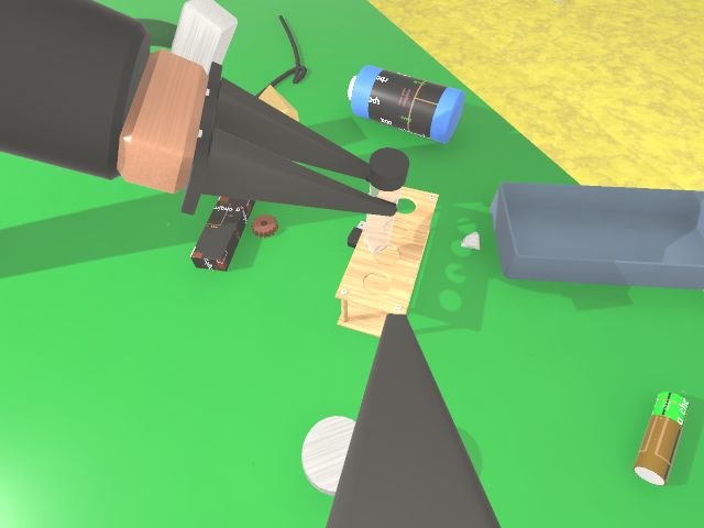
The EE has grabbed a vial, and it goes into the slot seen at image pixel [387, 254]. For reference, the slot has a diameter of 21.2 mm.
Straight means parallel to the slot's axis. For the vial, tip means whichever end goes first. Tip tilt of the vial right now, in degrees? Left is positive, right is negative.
+3°
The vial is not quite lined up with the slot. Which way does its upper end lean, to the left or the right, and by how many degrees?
To the right, 3°
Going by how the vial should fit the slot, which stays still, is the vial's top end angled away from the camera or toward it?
The top end is angled 7 degrees toward the camera.
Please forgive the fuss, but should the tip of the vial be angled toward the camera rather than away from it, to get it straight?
Yes
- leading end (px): (374, 251)
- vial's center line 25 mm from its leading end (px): (377, 235)
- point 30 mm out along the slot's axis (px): (390, 230)
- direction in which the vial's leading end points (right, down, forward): [-0.03, 0.48, 0.87]
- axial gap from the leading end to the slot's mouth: 5.1 mm
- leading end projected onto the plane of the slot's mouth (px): (374, 255)
